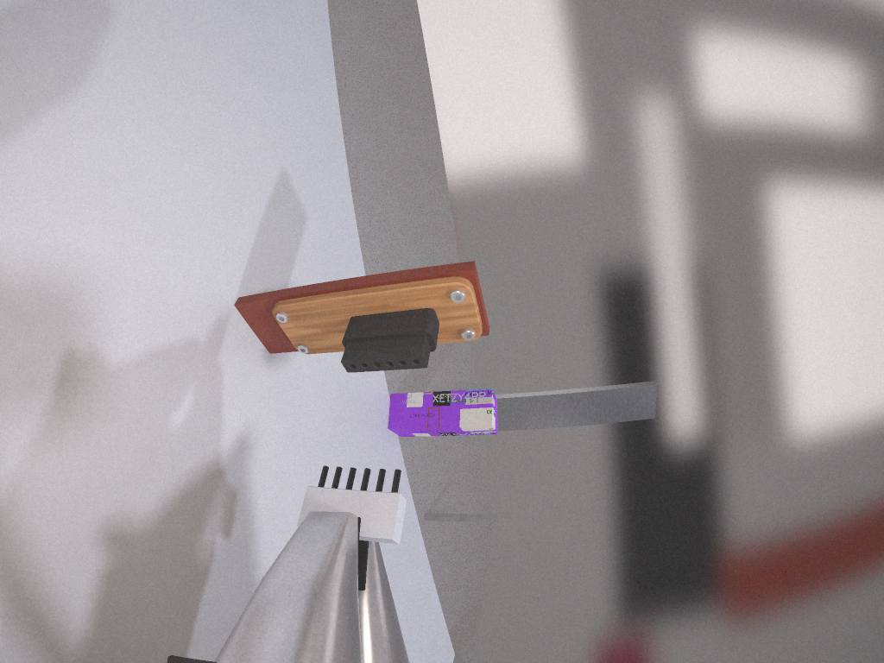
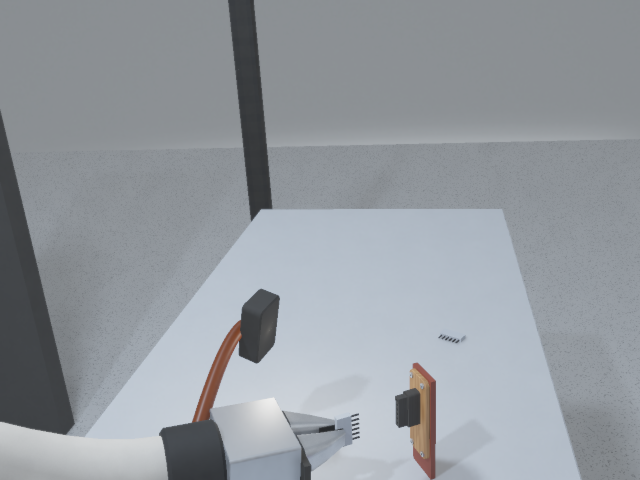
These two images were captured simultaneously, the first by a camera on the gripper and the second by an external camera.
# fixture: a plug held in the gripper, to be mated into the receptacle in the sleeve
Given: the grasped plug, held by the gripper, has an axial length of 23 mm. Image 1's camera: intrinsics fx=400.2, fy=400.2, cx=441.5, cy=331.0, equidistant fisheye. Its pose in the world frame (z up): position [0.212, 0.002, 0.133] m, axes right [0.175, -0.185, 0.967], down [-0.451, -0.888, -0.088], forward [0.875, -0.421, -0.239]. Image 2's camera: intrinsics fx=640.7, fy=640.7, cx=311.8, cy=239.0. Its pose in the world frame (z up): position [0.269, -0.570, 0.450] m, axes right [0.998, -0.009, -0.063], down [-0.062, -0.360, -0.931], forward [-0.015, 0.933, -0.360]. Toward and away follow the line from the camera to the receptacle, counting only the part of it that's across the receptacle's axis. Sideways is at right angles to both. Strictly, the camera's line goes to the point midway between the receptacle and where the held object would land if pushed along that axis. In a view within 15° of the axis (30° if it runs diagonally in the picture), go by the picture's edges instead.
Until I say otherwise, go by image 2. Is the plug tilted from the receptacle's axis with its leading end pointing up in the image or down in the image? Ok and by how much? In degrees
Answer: 0°
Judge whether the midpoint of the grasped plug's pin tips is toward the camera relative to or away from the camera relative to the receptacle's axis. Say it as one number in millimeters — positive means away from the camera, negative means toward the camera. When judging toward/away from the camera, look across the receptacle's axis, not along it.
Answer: -2
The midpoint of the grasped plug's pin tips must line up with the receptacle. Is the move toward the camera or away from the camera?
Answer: Away
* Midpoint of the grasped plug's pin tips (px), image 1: [360, 469]
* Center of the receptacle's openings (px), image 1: [382, 364]
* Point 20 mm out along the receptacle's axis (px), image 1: [371, 410]
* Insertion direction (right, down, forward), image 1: [0.10, -0.73, 0.68]
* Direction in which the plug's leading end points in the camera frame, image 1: [0.10, -0.73, 0.68]
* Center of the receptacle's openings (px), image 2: [397, 412]
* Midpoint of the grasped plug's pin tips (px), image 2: [359, 425]
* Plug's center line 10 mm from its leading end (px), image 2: [349, 428]
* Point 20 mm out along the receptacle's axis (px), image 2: [378, 417]
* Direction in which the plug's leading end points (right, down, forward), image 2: [0.93, -0.18, 0.30]
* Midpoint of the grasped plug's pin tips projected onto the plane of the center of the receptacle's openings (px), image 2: [398, 414]
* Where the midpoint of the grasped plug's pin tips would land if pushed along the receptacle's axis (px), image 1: [383, 368]
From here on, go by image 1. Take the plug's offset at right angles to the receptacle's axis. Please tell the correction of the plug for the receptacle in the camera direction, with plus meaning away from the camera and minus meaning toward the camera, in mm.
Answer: -2 mm
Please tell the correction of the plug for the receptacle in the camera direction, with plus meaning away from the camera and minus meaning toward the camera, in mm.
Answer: -2 mm
